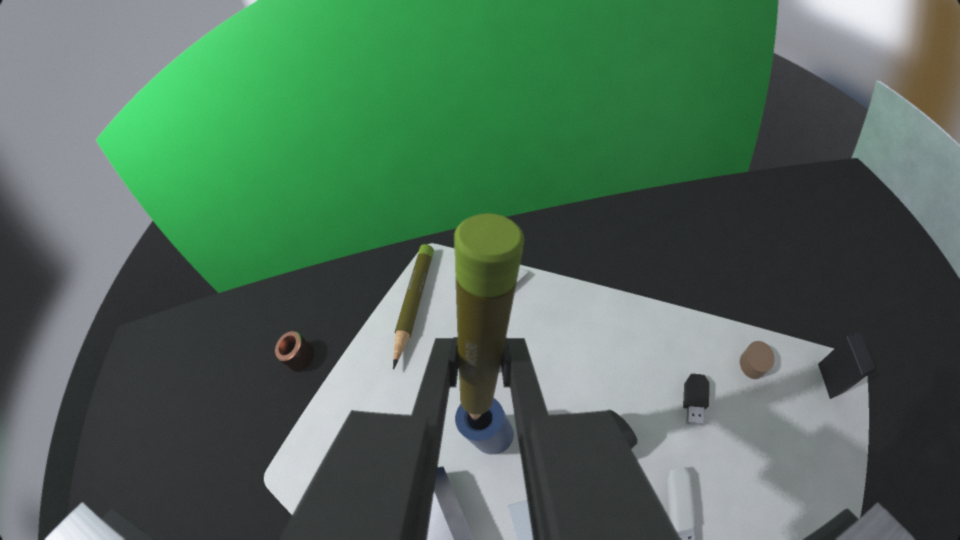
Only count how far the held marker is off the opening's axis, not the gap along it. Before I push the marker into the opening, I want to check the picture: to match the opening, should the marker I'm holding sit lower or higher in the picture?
higher

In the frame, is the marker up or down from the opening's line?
It's down from the line in the frame.

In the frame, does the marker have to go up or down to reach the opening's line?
It has to go up in the frame.

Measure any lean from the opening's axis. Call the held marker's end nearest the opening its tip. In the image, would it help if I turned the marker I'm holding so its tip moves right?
Yes

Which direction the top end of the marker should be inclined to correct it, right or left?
It should be inclined to the left.
